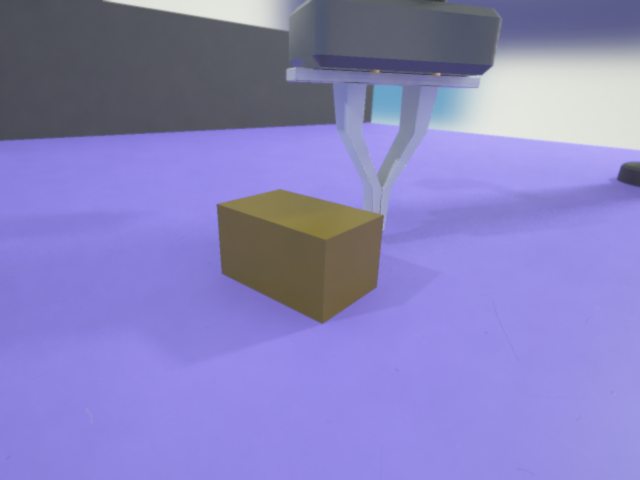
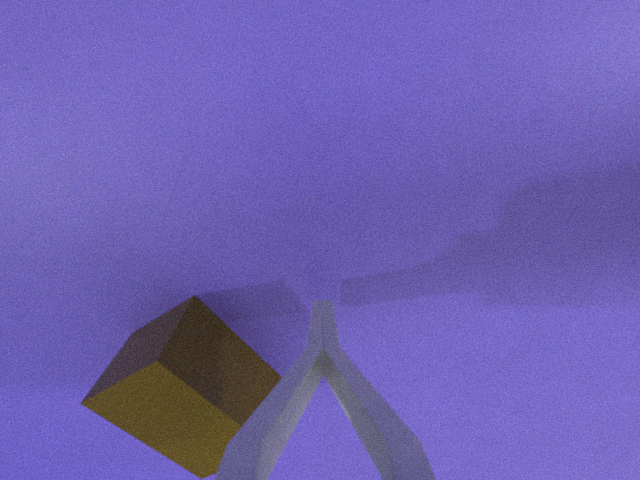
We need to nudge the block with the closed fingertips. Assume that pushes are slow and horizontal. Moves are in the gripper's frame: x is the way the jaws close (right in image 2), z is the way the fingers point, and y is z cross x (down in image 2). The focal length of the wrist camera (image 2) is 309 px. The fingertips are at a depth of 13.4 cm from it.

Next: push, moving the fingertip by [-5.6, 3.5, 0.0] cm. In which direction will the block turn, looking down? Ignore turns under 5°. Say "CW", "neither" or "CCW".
neither

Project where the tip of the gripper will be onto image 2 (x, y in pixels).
[209, 370]

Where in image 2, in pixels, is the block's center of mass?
[198, 388]
